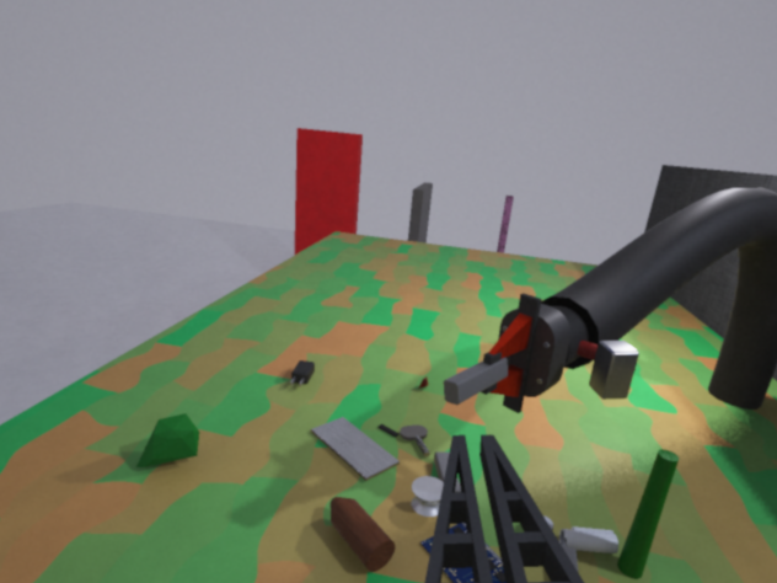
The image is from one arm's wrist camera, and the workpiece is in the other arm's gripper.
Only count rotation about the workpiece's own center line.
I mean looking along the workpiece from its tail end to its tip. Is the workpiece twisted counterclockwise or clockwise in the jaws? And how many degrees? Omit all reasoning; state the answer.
11° clockwise
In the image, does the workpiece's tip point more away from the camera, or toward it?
Toward
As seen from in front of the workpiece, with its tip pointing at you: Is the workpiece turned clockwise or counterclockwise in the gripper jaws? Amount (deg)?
11° counterclockwise
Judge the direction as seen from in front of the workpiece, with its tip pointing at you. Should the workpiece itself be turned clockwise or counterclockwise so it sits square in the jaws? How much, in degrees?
11° clockwise
